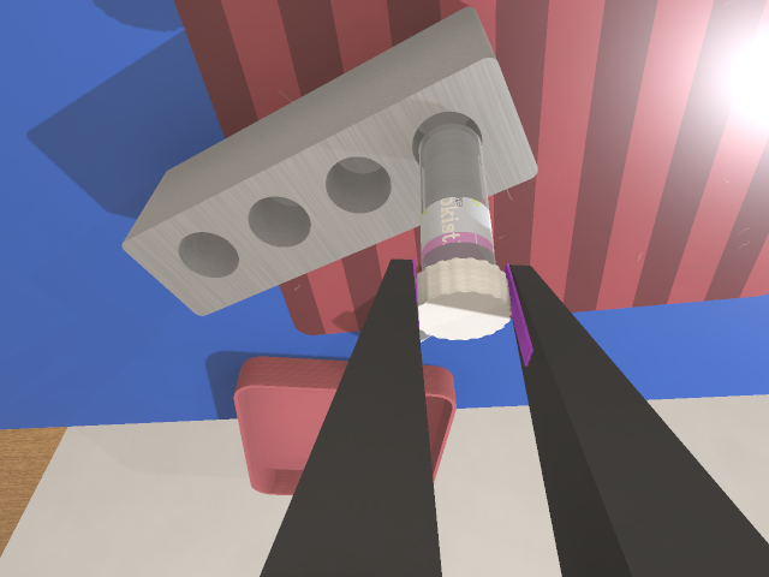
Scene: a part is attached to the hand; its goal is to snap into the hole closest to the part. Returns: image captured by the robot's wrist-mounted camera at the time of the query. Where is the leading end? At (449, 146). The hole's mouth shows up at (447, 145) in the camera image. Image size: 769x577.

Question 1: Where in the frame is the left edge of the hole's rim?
(412, 152)

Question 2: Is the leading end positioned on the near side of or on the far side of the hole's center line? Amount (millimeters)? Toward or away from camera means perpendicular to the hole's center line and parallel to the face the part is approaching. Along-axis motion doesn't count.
1.8 mm to the near side

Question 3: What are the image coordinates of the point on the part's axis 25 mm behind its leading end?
(453, 203)

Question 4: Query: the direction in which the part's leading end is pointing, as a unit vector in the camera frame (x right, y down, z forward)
[0.01, -0.83, 0.55]

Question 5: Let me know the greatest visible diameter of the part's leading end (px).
56

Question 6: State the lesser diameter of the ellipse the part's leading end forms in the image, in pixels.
42

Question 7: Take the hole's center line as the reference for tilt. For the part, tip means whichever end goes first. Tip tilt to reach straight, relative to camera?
13° away from the camera.

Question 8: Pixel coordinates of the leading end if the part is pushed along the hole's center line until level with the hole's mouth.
(448, 139)

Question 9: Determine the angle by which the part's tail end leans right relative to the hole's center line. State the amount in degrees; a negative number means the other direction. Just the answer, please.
-4

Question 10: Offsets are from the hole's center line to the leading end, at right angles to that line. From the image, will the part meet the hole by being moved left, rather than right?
Yes

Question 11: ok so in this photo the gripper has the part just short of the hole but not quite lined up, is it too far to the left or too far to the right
too far to the right
